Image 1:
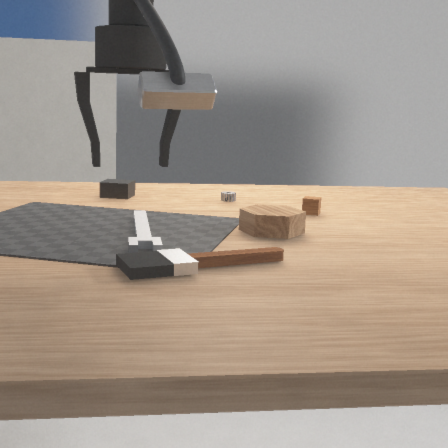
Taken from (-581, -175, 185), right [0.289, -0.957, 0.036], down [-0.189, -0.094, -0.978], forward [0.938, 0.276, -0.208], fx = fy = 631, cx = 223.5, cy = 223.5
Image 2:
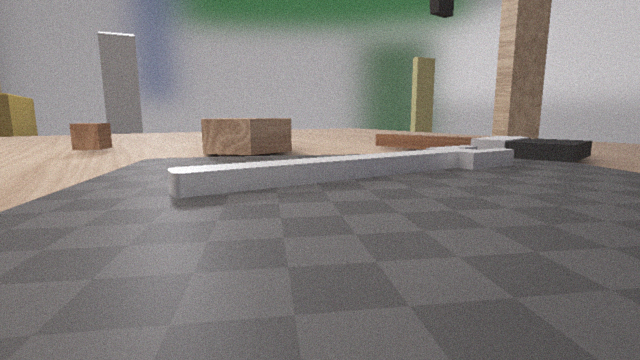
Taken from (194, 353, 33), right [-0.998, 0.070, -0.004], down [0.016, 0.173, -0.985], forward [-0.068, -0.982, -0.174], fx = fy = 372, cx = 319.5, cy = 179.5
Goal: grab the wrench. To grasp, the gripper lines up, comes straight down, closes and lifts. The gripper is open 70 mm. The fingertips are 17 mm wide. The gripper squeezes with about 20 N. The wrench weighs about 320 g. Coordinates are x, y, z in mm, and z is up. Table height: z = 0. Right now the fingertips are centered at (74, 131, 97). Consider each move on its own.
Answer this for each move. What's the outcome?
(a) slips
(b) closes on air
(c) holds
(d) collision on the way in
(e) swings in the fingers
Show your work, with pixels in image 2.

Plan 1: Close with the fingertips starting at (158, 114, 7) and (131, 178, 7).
Open fingertips: (349, 154) and (425, 168)
Their height above the table: 7 mm
Way in: clear.
The fingers overlap it by 3 mm from their tips.
Width at the pads: 17 mm
Once gripped, the pads press on it head-on.
Weight: about 320 g
Center of mass: (381, 164), 0 mm horizontally from the middle of where it's gripped
The pads can hold that.
Answer: c

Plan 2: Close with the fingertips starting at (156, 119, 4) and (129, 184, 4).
Open fingertips: (353, 159) and (433, 175)
Their height above the table: 4 mm
Way in: clear.
The fingers overlap it by 6 mm from their tips.
Width at the pads: 17 mm
Once gripped, the pads press on it head-on.
Weight: about 320 g
Center of mass: (381, 164), 0 mm horizontally from the middle of where it's gripped
The pads can hold that.
Answer: c

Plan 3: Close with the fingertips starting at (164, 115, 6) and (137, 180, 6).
Open fingertips: (340, 155) and (412, 169)
Their height above the table: 6 mm
Way in: clear.
The fingers overlap it by 4 mm from their tips.
Width at the pads: 17 mm
Once gripped, the pads press on it head-on.
Weight: about 320 g
Center of mass: (381, 164), 7 mm horizontally from the middle of where it's gripped
The pads can hold that.
Answer: c

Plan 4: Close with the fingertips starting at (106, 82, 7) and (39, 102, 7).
Open fingertips: (413, 149) and (515, 151)
Their height above the table: 7 mm
Way in: clear.
The fingers overlap it by 3 mm from their tips.
Width at the pads: 19 mm
Once gripped, the pads press on it about 10° from head-on.
Weight: about 320 g
Center of mass: (381, 164), 88 mm horizontally from the middle of where it's gripped
That's more twist than the pads can resist.
Answer: e

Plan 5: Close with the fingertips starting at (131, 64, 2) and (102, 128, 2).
Open fingertips: (374, 154) and (441, 164)
Their height above the table: 2 mm
Way in: a finger hits the wrench at (452, 151).
Answer: d

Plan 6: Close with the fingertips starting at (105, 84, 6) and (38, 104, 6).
Open fingertips: (415, 151) and (518, 153)
Their height above the table: 6 mm
Way in: clear.
The fingers overlap it by 4 mm from their tips.
Width at the pads: 20 mm
Once gripped, the pads press on it about 10° from head-on.
Weight: about 320 g
Center of mass: (381, 164), 87 mm horizontally from the middle of where it's gripped
That's more twist than the pads can resist.
Answer: e
